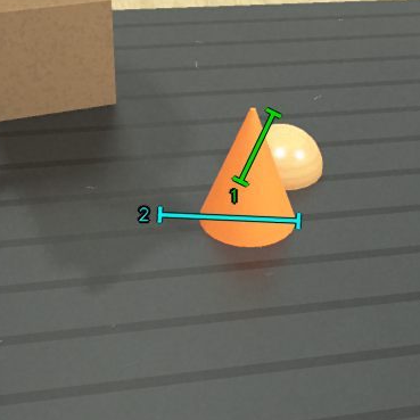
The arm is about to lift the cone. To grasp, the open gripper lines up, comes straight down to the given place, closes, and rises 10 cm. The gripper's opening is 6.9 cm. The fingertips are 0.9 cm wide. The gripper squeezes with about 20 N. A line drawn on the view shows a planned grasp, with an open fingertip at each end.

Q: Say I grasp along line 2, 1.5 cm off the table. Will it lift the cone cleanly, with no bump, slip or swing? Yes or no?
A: No
